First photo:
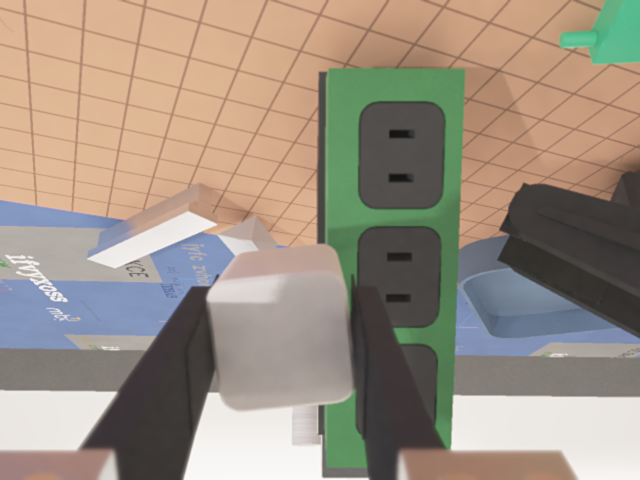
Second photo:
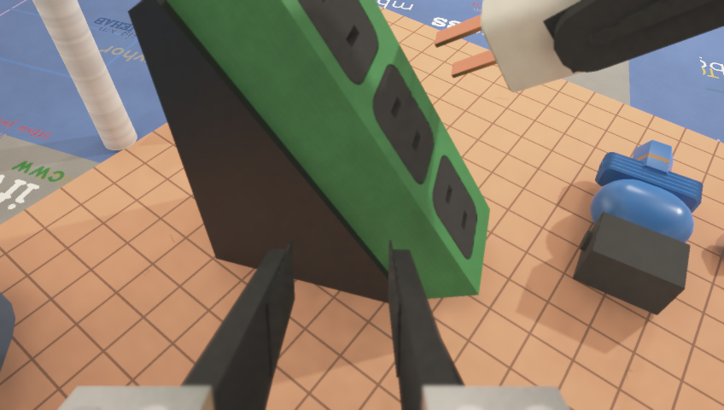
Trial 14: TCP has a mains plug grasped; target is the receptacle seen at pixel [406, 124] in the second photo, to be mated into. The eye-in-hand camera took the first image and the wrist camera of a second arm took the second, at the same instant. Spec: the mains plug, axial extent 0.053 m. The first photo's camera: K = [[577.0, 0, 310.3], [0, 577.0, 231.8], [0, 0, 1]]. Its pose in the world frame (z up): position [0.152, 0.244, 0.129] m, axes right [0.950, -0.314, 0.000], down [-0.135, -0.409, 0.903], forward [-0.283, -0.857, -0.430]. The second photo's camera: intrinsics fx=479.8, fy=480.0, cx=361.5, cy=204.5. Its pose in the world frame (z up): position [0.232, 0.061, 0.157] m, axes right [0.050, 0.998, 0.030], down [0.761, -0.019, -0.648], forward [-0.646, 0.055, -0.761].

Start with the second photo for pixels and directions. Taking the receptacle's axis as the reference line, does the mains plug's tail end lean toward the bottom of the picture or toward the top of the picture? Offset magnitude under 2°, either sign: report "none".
none

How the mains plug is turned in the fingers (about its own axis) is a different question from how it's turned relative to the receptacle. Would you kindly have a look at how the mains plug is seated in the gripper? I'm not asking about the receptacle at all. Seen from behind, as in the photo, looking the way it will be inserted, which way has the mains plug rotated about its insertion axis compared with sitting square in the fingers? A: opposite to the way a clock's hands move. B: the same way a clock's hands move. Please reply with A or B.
A

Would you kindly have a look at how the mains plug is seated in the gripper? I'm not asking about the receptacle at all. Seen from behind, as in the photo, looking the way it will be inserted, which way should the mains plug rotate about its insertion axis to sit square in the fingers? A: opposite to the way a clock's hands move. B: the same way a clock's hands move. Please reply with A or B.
B

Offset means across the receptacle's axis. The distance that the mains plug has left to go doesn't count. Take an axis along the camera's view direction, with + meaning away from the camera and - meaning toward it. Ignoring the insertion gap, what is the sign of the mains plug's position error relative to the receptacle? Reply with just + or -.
+

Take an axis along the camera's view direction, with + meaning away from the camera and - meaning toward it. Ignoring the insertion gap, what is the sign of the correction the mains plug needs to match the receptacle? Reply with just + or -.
-

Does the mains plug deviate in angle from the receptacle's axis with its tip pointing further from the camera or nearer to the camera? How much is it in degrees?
0°

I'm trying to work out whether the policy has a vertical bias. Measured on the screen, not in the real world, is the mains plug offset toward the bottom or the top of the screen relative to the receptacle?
Top

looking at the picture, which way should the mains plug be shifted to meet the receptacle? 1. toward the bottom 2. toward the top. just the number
1

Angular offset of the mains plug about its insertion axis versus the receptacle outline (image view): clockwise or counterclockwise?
counterclockwise

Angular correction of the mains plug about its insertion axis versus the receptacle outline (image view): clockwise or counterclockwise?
clockwise
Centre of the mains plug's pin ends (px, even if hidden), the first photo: [290, 284]
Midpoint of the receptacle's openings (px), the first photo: [398, 277]
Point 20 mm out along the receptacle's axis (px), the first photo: [410, 294]
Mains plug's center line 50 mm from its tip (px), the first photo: [282, 339]
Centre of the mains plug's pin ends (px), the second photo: [444, 55]
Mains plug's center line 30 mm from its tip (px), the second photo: [539, 20]
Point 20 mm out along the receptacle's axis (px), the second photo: [472, 104]
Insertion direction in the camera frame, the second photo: [-0.82, 0.17, 0.55]
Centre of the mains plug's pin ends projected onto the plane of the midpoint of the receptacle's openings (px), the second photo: [426, 62]
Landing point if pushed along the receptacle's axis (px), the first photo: [291, 279]

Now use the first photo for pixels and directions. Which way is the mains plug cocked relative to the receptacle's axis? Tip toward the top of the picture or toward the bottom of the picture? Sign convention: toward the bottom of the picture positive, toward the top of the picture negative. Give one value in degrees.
+1
